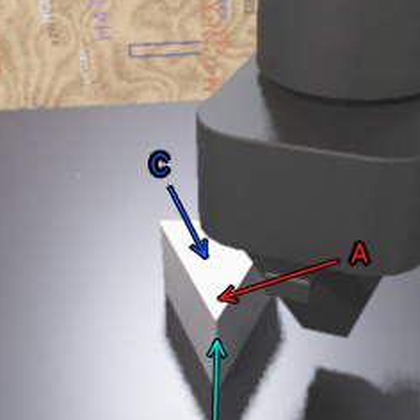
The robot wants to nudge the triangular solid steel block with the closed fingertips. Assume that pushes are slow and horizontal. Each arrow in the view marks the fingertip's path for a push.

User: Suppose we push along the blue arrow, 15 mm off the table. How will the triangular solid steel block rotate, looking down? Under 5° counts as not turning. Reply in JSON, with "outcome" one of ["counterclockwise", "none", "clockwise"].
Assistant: {"outcome": "none"}
